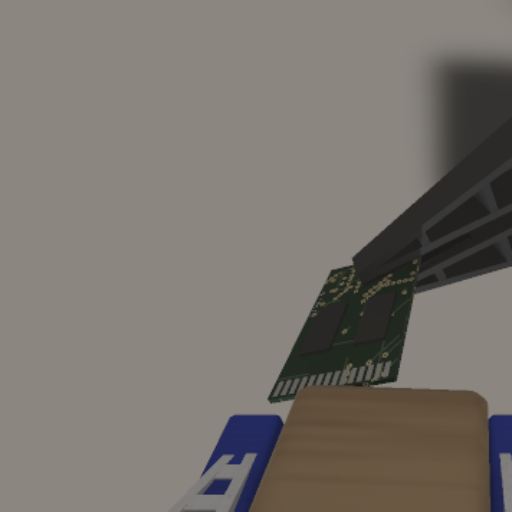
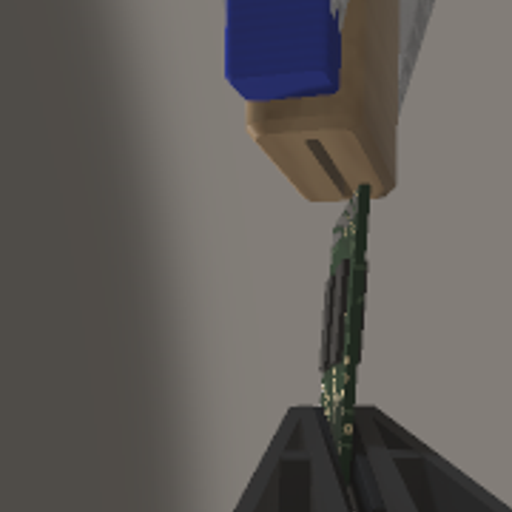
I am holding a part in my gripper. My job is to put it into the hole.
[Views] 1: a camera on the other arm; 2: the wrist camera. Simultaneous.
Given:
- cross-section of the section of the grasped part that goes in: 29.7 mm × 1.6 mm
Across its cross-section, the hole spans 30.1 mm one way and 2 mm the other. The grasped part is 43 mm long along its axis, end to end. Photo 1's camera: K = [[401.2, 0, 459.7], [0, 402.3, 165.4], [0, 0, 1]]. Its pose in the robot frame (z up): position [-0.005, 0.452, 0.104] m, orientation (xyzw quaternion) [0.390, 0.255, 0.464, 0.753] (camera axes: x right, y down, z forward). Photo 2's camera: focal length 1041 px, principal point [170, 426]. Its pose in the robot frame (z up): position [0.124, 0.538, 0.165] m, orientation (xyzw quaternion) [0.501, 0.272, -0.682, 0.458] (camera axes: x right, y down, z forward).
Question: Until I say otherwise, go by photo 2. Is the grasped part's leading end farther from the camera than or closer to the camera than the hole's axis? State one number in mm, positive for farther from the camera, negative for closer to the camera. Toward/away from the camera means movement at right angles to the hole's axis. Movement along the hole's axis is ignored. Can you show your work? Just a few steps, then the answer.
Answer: Photo 2: leading end at [350, 207], hole at [332, 171]
Photo 1: leading end at [330, 391], hole at [390, 404]
Let g be the gap along the axis, d the offset away from photo 2's camera, and s the offset to the right in photo 2
s ≈ 2.8 mm
In photo 2 it looks 5.4 mm out along the axis: 0.96 g + 0.27 d = 5.4
In photo 1 it looks -13.1 mm across the axis (right is positive): -0.93 d - 0.36 s = -13.1
Solving: g = 2.0 mm, d = 13.0 mm
Answer: +13.0

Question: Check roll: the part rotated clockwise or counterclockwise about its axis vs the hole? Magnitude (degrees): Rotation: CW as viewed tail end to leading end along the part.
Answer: 17° clockwise

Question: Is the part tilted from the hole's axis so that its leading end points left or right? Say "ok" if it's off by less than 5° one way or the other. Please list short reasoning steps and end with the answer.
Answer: Leading end at [350, 207]
30 mm back along its center line: [336, 402]
If it were straight, that would be at [346, 402]
The difference has a component of 10.5 px left
At about 6.63 px/mm, that's 10.5 / 6.63 = 1.6 mm
Its tail end leans asin(1.6 / 30) = 3° that way, so its leading end points right
Answer: ok

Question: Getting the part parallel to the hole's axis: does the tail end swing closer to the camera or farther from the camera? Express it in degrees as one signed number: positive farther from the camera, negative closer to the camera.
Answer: 0

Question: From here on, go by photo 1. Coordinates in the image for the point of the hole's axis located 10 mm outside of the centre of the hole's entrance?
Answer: [399, 360]

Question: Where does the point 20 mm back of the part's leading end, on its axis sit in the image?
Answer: [356, 318]

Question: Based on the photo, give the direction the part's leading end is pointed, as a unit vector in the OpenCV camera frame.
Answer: [-0.04, 0.43, -0.90]

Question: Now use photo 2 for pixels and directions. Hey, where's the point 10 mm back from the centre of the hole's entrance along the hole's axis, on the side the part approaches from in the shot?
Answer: [330, 241]

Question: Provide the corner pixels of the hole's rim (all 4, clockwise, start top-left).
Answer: [303, 140], [318, 139], [356, 196], [343, 197]

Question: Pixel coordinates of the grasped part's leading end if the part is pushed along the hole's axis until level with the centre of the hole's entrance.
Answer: [350, 194]

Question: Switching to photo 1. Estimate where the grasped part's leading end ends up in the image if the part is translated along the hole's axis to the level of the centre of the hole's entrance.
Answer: [326, 400]
